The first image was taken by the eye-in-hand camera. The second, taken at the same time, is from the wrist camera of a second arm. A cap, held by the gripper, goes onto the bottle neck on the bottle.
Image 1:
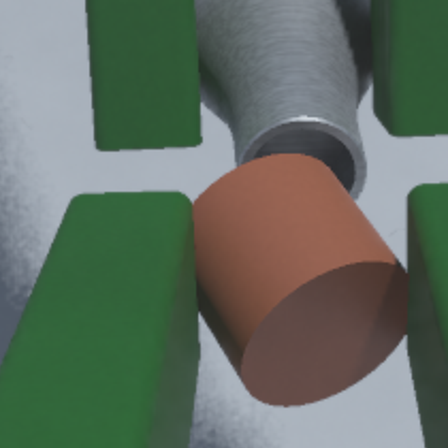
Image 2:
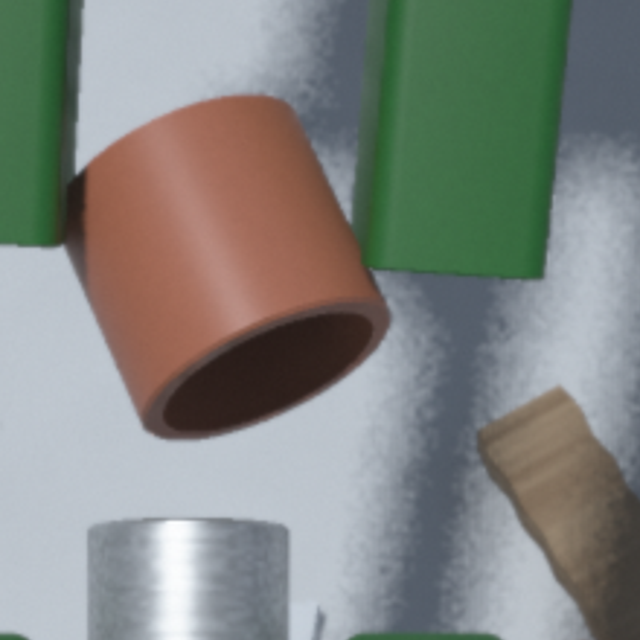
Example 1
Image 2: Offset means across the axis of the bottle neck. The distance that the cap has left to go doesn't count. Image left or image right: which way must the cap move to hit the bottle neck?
Image left

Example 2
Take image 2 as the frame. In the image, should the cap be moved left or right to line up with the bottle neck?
Left

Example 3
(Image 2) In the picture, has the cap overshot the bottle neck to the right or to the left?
It has overshot to the right.

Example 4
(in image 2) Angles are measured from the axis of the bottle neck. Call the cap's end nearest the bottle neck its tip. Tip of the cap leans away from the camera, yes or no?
No

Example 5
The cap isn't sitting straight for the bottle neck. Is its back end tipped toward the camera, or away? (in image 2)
Away

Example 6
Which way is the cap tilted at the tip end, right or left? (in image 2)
Right

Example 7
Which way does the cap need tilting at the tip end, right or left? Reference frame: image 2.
Left

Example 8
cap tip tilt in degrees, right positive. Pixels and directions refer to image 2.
23

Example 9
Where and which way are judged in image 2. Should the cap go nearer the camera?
No
